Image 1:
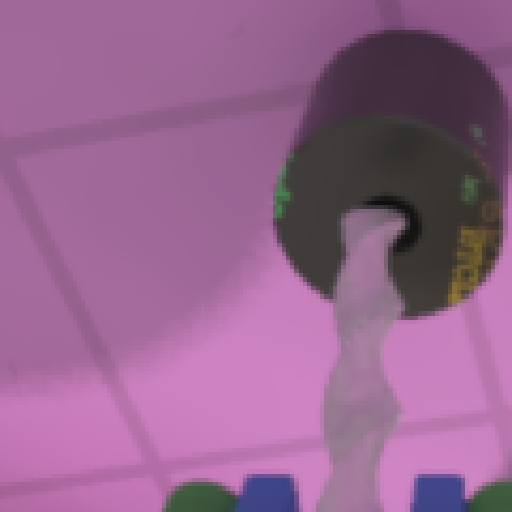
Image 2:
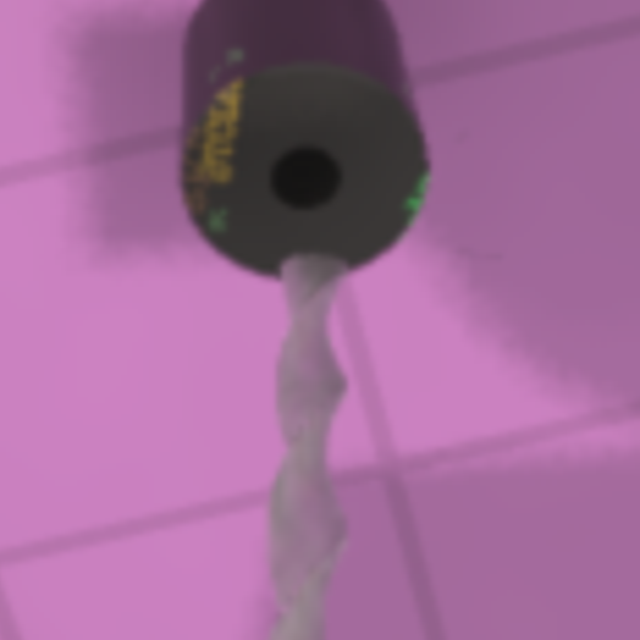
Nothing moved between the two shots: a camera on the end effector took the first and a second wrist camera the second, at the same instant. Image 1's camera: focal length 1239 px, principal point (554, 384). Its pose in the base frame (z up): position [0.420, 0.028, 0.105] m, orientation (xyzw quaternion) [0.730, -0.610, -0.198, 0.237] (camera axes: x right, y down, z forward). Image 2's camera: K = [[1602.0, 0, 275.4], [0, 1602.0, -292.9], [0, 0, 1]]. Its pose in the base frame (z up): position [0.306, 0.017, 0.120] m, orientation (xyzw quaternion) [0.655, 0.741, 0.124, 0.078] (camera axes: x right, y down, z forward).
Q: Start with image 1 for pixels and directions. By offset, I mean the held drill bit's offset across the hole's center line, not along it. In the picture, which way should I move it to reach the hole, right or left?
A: right
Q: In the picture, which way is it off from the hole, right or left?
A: left
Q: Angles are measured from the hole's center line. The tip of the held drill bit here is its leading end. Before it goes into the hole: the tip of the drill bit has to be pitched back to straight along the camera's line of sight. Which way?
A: Toward the lens
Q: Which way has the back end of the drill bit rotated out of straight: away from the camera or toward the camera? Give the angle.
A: Toward the camera, 1.7°
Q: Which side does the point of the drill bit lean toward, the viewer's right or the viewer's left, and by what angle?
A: The viewer's left, 4.8°
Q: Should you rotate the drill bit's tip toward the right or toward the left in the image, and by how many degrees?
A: Toward the right, 4.8°
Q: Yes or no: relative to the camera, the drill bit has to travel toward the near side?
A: No
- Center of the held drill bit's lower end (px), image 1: (374, 221)
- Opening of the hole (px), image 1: (388, 225)
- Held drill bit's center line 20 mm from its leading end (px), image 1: (364, 378)
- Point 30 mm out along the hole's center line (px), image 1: (333, 470)
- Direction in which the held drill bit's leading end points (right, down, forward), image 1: [-0.09, -0.58, 0.81]
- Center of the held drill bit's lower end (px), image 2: (315, 267)
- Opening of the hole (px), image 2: (305, 178)
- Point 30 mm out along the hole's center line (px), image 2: (340, 486)
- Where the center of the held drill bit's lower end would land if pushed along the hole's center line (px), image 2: (309, 219)
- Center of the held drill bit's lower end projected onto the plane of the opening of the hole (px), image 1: (383, 185)
